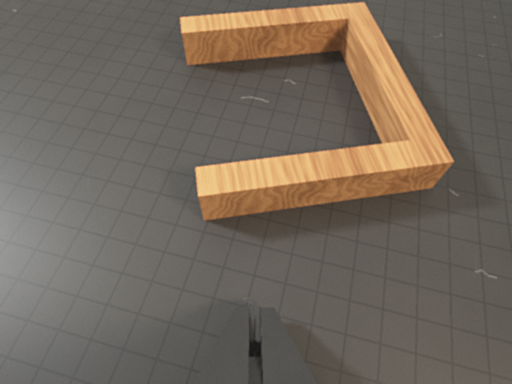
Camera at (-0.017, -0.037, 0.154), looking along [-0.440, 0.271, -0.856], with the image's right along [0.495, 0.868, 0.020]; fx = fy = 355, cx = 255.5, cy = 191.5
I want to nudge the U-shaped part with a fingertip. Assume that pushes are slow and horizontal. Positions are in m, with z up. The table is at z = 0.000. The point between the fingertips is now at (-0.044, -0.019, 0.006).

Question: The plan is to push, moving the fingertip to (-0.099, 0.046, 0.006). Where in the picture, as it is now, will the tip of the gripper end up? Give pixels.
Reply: (311, 154)

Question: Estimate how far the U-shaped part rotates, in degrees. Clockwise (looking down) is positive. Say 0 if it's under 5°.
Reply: 0
